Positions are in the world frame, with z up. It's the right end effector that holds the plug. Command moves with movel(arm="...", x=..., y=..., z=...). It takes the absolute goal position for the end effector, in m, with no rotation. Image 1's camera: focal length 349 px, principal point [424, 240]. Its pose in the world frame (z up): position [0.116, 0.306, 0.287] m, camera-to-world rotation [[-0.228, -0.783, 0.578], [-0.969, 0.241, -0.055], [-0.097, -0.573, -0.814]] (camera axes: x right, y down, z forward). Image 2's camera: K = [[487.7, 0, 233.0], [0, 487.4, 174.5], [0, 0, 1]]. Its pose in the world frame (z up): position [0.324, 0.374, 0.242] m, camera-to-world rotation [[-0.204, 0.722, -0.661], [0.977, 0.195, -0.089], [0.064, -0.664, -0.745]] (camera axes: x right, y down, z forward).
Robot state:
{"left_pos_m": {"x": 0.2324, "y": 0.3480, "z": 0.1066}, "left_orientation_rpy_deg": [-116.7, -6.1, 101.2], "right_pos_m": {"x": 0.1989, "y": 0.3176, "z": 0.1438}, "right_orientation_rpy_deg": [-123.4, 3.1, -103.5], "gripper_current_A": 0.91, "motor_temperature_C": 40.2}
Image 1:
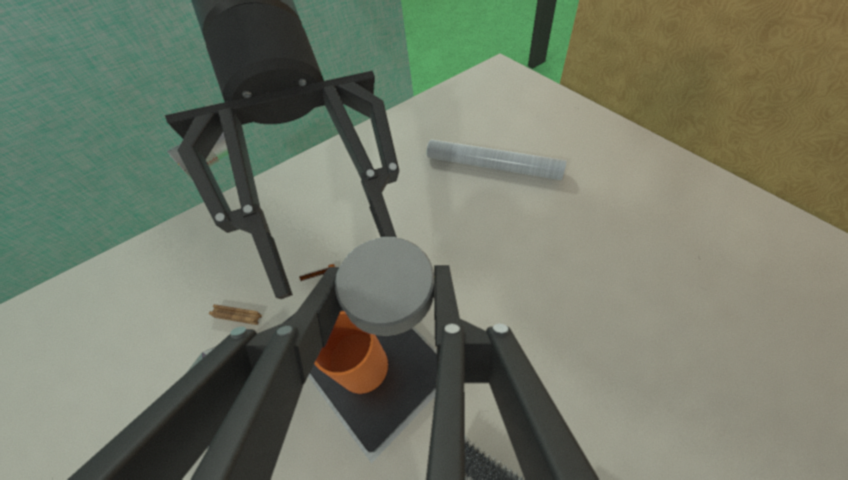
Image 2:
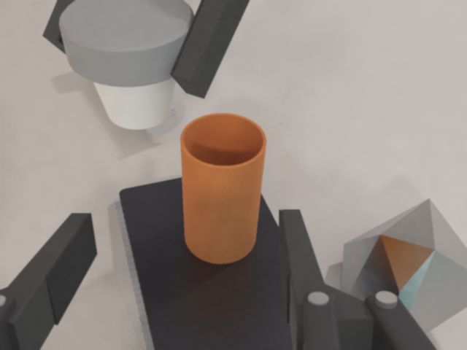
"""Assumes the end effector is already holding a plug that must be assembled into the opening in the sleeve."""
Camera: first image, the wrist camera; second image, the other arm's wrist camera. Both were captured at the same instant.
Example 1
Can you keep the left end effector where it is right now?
movel(arm="left", x=0.2324, y=0.3480, z=0.1066)
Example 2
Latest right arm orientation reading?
[-123.4, 3.1, -103.5]
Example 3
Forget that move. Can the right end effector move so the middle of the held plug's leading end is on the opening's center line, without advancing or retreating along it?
movel(arm="right", x=0.1936, y=0.3484, z=0.1447)
